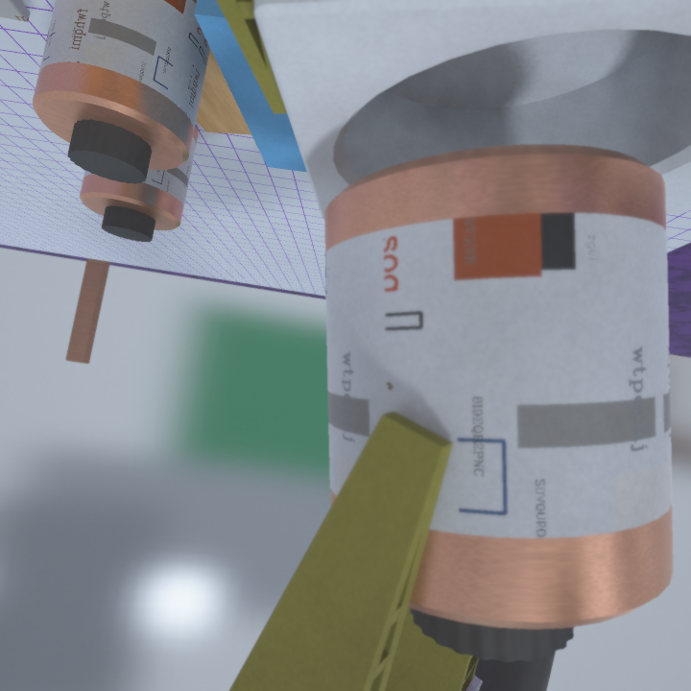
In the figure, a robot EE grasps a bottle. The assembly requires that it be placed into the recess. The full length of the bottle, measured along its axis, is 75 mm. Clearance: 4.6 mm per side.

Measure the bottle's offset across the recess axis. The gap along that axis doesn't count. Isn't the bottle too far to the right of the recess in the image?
No
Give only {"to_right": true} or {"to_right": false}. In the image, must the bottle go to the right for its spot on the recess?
{"to_right": true}
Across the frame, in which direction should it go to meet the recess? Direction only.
right
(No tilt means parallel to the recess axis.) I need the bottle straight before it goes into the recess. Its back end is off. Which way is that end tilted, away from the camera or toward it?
Away from the camera.
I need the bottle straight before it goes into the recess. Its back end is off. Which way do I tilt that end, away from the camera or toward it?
Toward the camera.
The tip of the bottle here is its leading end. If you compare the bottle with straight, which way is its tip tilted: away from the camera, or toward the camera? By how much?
Toward the camera, 2.9 degrees
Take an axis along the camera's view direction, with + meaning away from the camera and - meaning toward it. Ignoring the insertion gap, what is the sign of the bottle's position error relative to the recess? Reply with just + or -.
-
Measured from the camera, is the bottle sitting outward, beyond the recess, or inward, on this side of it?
Inward
